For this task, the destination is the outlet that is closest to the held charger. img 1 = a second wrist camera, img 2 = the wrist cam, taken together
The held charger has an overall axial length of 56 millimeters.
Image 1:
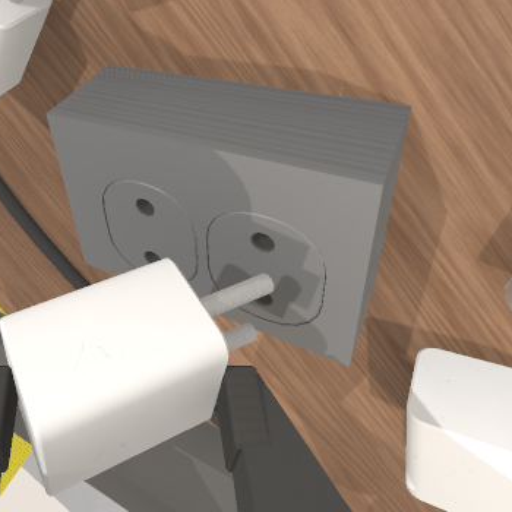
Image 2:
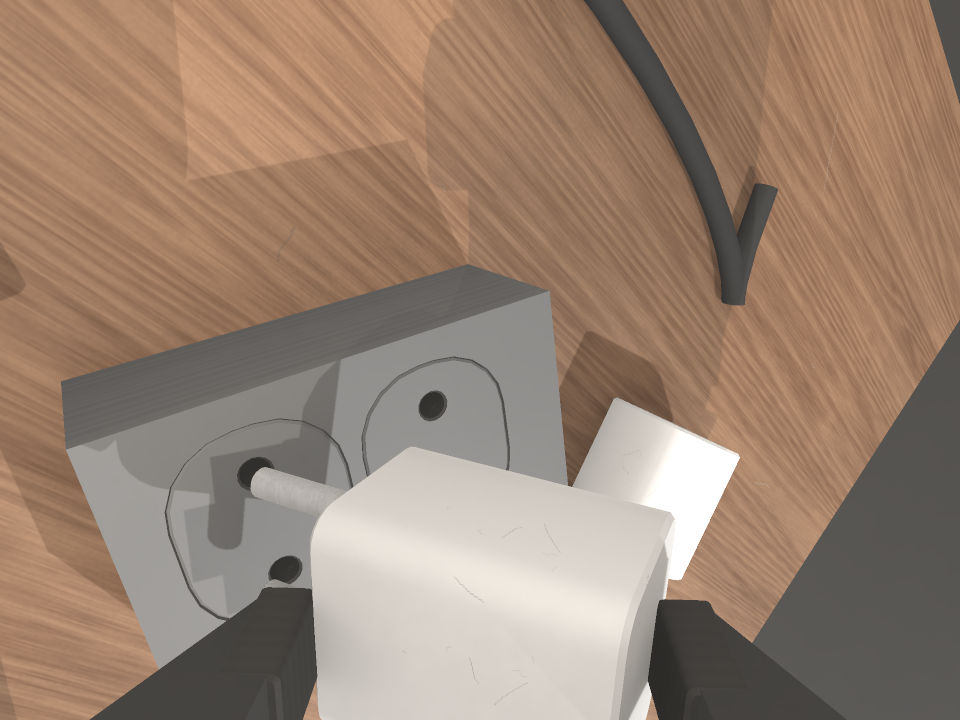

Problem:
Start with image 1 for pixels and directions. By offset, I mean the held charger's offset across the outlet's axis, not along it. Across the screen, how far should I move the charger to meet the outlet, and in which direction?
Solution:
3.3 mm to the left
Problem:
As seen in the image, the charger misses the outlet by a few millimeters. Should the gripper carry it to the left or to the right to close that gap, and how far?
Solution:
To the left, 3.3 mm
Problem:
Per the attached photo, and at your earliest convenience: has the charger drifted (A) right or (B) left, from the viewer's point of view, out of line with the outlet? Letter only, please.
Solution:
A
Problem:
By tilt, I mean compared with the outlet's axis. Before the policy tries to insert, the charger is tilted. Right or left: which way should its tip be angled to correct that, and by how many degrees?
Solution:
Left, 33 degrees
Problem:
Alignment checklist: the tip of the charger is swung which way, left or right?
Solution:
right
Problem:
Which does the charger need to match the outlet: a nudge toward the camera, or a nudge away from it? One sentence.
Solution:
It needs a nudge toward the camera.
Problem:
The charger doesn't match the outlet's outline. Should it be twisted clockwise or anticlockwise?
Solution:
anticlockwise
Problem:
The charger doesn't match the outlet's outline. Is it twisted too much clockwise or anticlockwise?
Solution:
clockwise
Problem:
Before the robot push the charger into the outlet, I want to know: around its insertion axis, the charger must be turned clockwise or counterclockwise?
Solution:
Counterclockwise
